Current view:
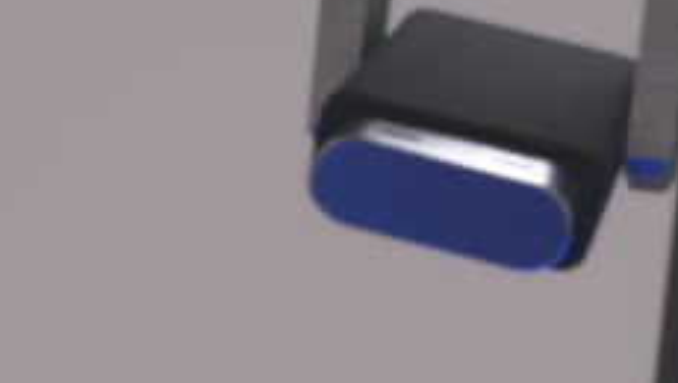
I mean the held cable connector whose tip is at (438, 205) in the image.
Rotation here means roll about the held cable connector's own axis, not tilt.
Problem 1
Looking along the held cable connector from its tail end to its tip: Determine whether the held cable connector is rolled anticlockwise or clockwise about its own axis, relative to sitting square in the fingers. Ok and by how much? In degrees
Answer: 9° anticlockwise
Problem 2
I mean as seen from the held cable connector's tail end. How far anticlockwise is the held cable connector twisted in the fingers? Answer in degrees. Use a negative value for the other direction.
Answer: +9
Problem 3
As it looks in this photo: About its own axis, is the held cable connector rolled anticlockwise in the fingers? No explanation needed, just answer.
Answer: no
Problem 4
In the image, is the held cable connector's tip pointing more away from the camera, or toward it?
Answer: toward
